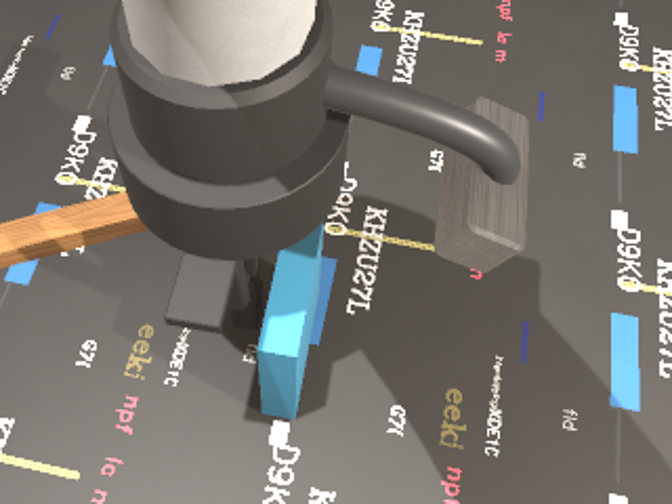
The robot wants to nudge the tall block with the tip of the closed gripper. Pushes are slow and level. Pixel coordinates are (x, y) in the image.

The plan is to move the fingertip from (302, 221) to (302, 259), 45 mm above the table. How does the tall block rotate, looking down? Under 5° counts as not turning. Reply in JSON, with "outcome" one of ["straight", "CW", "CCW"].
{"outcome": "straight"}
